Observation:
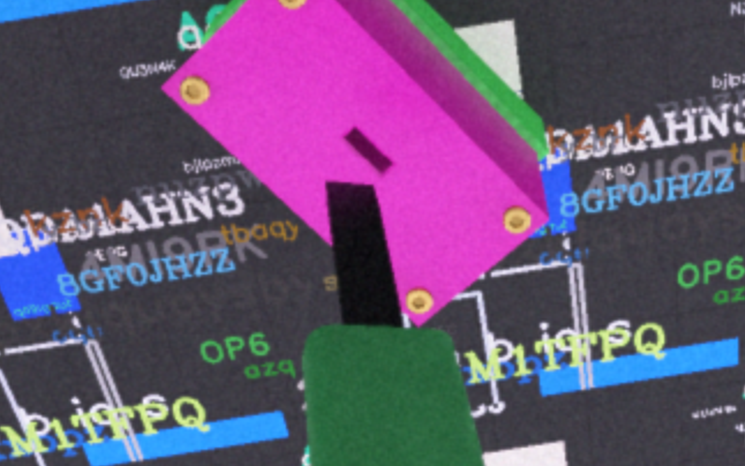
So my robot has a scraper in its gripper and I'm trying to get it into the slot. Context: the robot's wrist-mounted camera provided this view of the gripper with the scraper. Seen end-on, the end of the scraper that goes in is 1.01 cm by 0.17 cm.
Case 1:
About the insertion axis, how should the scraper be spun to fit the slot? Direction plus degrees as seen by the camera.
CW 34°
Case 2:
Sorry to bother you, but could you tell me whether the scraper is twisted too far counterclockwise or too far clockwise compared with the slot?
Counterclockwise
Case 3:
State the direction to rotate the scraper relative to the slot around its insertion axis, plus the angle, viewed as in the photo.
clockwise, 34°
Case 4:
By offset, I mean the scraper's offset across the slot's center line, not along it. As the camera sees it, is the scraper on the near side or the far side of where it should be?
the near side
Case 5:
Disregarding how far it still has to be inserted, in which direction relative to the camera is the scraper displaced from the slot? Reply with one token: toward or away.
toward
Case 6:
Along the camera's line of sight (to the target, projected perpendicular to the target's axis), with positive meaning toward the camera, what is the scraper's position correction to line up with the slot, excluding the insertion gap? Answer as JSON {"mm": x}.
{"mm": -1.8}
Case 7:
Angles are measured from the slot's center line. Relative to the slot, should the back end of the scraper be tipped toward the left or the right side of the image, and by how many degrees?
Toward the left side, 15 degrees
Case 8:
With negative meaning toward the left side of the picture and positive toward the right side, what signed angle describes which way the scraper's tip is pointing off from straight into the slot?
-15°
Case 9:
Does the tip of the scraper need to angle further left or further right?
Further right
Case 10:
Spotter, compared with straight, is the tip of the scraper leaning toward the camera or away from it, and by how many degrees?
Toward the camera, 9°
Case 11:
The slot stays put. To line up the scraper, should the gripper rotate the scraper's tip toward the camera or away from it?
Rotate the tip 9° away from the camera.
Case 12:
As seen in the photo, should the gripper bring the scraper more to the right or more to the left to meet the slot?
It should bring it more to the right.
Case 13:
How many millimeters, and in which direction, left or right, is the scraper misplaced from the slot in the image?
1.7 mm, left
